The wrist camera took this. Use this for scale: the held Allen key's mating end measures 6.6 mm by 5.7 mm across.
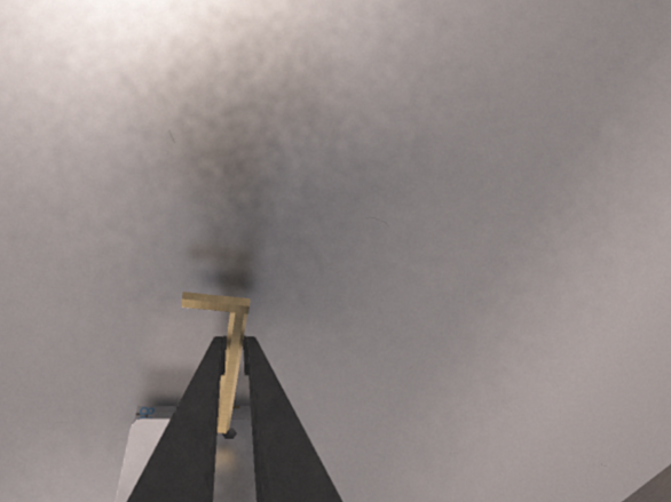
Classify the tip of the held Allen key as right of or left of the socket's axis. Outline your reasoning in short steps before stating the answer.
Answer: Leading end at (221, 428), socket at (229, 433)
Gap along the axis ≈ 7.1 mm
Pushed straight in, it lands at (221, 438)
Its miss has a component of 7.6 px left
Scale that way ≈ 2.23 px/mm
Offset = 7.6 / 2.23 = 3.4 mm
=> left
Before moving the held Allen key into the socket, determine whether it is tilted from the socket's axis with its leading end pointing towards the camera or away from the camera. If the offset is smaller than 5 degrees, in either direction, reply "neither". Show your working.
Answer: If it were straight, the held Allen key would be seen about 37° from end-on
It's seen about 47° from end-on
Its back end leans 47 - 37 = 10° away from the camera, so its leading end points towards the camera
=> towards
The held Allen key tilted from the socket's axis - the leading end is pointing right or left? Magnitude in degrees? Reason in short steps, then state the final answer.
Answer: Leading end at (221, 428)
50 mm back along its center line: (236, 331)
If it were straight, that would be at (219, 344)
The difference has a component of 17.5 px right
At about 2.67 px/mm, that's 17.5 / 2.67 = 6.6 mm
Its back end leans asin(6.6 / 50) = 8° that way, so its leading end points left
=> left, 8 degrees
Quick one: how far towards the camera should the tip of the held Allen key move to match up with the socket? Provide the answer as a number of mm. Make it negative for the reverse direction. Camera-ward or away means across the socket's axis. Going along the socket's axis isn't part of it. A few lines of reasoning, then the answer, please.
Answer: Leading end at (221, 428), socket at (229, 433)
Gap along the axis ≈ 7.1 mm
Pushed straight in, it lands at (221, 438)
Its miss has a component of 5.0 px towards the camera
Scale that way ≈ 1.85 px/mm
Offset = 5.0 / 1.85 = 2.7 mm
=> -2.7
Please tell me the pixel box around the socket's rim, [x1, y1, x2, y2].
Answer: [221, 427, 236, 439]
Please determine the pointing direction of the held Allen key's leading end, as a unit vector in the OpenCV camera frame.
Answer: [-0.13, 0.86, 0.49]
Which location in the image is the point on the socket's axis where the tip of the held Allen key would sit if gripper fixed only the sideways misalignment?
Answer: (229, 423)
